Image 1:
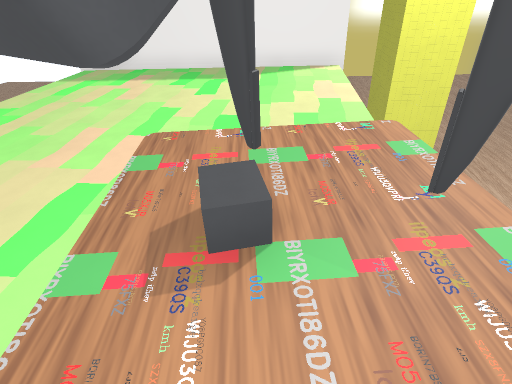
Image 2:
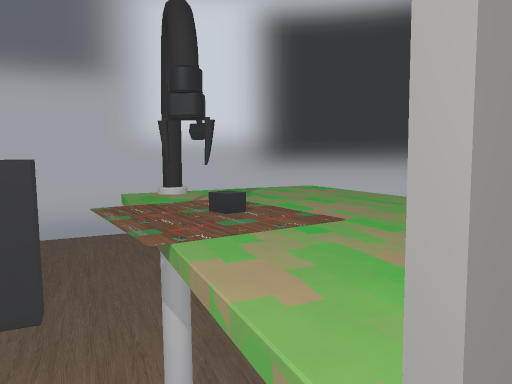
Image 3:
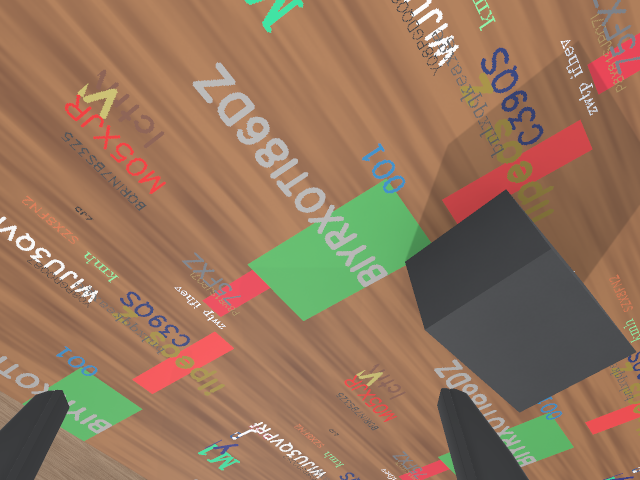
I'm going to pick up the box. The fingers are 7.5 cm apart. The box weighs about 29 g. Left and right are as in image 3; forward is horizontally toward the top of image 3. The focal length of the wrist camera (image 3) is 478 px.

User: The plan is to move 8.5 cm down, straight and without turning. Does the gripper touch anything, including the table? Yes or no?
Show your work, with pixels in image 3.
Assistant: Path of the gripper's tip: (254, 396) to (277, 197)
Height above the table: 9.4 cm to 0.9 cm
Nothing is in the way.
Answer: No
